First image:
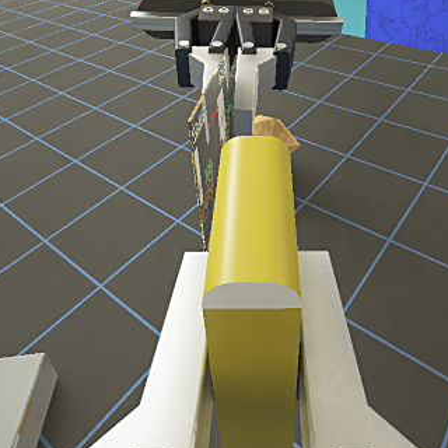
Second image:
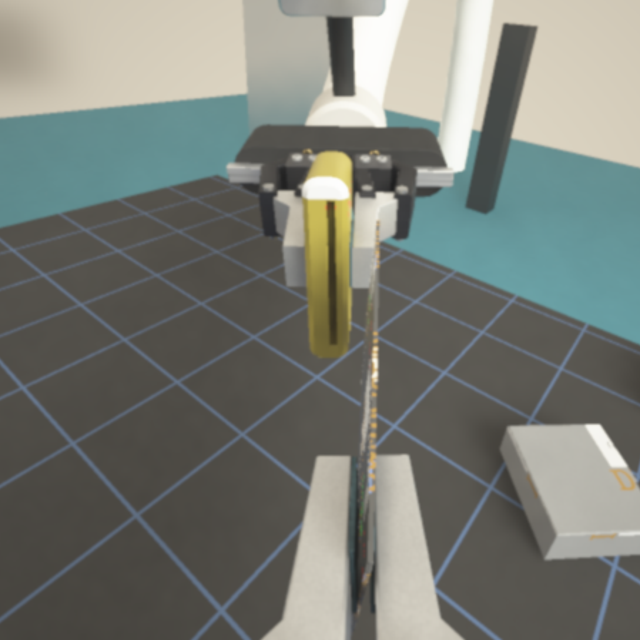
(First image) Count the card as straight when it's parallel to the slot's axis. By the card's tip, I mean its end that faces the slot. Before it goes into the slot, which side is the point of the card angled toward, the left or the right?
It's angled toward the left.
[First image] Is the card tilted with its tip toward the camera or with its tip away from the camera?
It's tilted 14° with its tip toward the camera.
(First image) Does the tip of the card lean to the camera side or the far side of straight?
It leans to the camera side, by 14°.
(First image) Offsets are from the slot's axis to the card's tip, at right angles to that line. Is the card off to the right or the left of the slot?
It's off to the left.
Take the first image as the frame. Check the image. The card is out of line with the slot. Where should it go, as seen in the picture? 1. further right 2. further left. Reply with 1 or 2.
1
